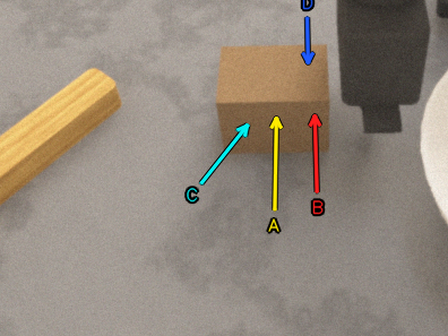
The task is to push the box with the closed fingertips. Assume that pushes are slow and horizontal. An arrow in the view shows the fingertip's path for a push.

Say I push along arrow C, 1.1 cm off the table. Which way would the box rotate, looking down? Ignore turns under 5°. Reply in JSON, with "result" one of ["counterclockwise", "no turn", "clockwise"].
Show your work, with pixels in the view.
The push goes from (201, 182) to (247, 125).
In the view, it goes mostly up.
The center of mass is at (275, 99). Projected to the push's height, it's at (276, 114).
The push's line passes left of the center of mass.
Pushing up, left of the center of mass, turns it clockwise.
Answer: {"result": "clockwise"}
